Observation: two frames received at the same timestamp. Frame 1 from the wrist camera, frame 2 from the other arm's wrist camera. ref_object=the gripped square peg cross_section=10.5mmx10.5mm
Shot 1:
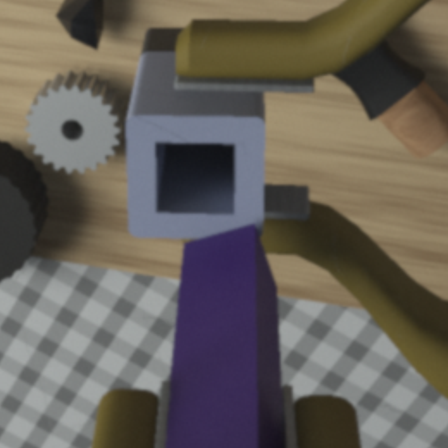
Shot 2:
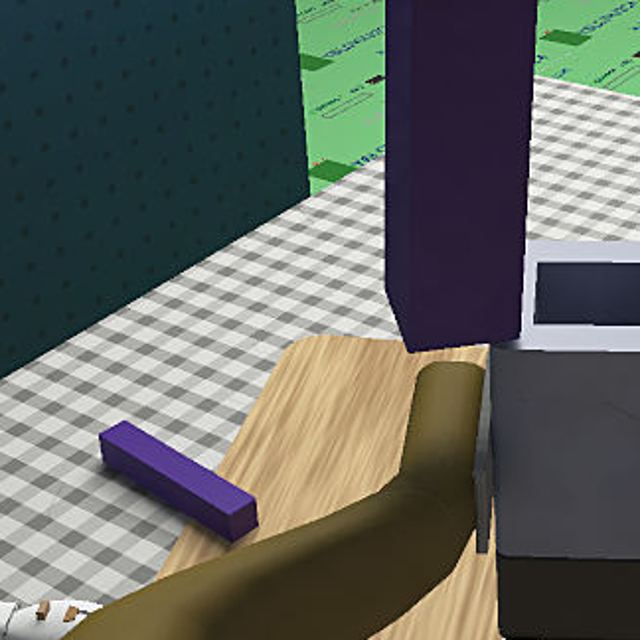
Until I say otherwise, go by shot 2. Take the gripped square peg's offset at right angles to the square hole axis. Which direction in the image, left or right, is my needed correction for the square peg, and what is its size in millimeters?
Right, 13.4 mm

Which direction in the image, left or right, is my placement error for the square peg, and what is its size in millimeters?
Left, 13.4 mm

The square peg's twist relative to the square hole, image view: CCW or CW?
CCW

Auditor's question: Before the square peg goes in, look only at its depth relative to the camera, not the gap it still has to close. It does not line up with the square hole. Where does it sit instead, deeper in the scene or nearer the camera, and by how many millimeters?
Nearer the camera, 4.3 mm

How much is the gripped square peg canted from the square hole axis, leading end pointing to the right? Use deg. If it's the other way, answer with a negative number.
-4

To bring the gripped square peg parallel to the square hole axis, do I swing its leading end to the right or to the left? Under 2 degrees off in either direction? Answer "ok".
Right

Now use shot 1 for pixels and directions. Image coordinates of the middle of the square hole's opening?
[195, 178]

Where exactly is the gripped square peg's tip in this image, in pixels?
[230, 264]

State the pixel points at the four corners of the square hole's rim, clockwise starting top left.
[155, 142], [235, 143], [234, 214], [156, 212]

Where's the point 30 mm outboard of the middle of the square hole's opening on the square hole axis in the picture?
[185, 291]

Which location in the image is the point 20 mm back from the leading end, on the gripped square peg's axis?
[228, 334]

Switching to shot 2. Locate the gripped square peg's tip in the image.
[450, 315]

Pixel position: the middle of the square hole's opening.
[592, 292]

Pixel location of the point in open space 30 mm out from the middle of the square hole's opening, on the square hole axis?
[593, 1]

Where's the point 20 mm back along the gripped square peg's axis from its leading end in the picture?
[455, 125]

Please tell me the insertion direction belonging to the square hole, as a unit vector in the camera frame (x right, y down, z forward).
[0.03, 0.90, 0.44]

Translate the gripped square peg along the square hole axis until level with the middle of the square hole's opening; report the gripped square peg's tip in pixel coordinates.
[451, 320]

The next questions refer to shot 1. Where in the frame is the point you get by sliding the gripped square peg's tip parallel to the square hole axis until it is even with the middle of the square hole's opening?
[230, 262]
